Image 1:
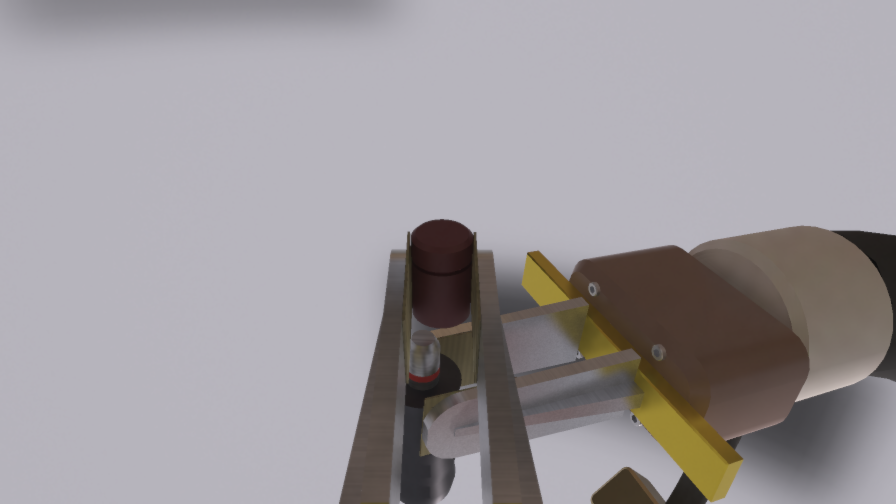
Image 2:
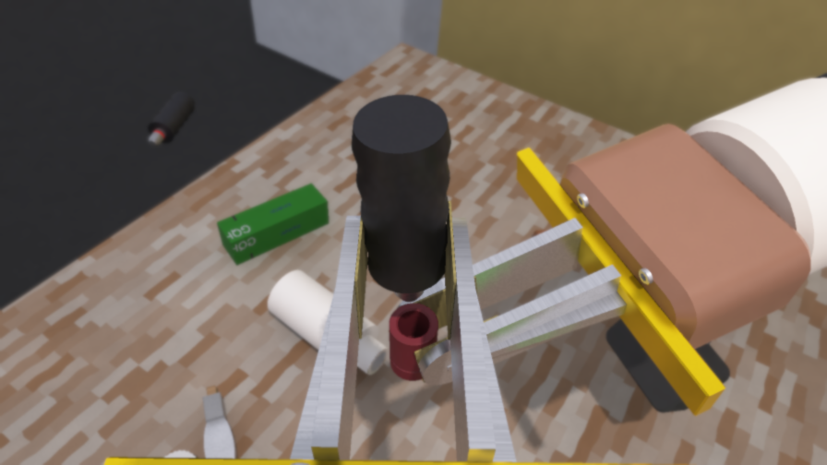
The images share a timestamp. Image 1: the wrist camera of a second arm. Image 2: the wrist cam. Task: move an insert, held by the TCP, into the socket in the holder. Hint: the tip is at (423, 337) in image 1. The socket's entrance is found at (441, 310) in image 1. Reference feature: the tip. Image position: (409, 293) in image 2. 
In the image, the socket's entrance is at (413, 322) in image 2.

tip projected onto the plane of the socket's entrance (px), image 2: (408, 310)
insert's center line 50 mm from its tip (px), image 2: (402, 168)
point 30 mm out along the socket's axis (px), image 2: (415, 261)
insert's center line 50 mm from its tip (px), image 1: (421, 453)
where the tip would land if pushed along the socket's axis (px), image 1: (422, 311)
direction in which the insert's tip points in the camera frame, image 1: [0.03, -0.81, -0.58]
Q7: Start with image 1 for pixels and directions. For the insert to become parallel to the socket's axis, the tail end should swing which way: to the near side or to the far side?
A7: near side
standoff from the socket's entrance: 9.1 mm
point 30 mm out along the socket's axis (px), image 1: (440, 392)
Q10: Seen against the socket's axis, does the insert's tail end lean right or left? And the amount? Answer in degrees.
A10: left, 1°
